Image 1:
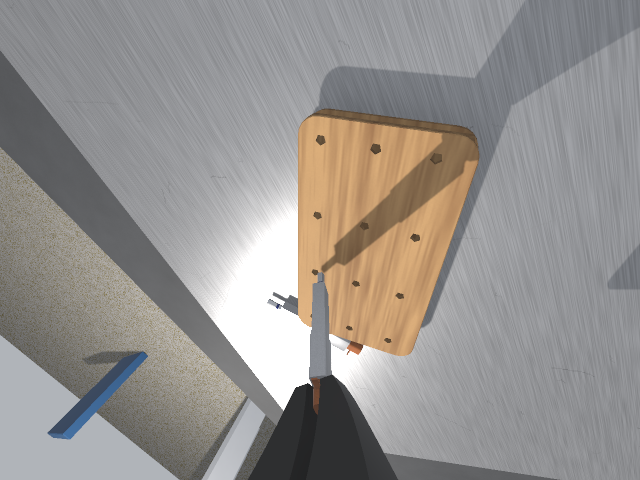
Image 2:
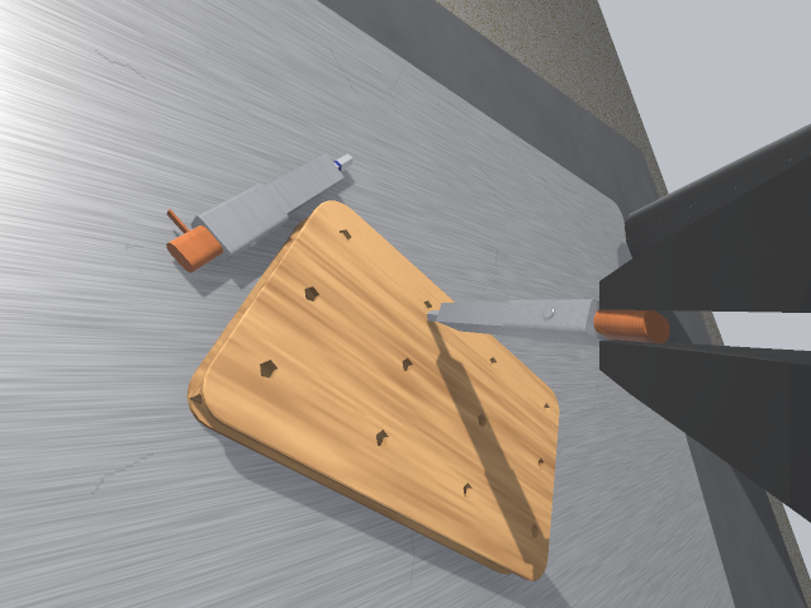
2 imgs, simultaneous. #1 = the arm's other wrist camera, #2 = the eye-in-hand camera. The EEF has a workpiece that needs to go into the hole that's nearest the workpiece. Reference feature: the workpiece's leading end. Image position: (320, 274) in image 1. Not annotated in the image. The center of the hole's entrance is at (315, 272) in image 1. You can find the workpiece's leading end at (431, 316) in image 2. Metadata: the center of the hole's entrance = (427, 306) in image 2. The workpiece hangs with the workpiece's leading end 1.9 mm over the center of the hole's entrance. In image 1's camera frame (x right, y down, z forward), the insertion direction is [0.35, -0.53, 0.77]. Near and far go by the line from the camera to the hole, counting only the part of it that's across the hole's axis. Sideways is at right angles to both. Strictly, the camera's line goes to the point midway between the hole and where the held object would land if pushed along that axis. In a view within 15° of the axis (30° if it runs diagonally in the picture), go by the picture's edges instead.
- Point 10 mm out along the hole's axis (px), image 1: (308, 283)
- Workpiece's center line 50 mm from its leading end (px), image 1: (320, 351)
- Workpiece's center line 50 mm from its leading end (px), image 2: (546, 321)
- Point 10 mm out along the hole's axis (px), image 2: (448, 298)
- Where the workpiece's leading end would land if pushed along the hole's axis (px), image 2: (427, 317)
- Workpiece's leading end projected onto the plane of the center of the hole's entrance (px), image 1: (321, 272)

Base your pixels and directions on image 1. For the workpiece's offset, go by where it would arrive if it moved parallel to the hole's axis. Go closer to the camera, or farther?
Farther.

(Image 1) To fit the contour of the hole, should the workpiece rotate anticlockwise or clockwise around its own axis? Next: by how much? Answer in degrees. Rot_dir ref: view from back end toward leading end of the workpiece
Unclear from this view: probably between 23.0° clockwise and 11.0° anticlockwise. I'd look again from closer, or from another side.

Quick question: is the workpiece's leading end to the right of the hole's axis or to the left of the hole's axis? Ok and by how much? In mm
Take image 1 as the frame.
Right, 3.4 mm

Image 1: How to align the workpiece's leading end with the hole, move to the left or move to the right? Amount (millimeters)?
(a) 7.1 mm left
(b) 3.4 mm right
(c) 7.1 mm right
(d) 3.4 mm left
d

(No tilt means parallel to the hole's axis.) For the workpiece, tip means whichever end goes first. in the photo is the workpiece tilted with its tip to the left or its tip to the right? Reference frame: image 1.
left
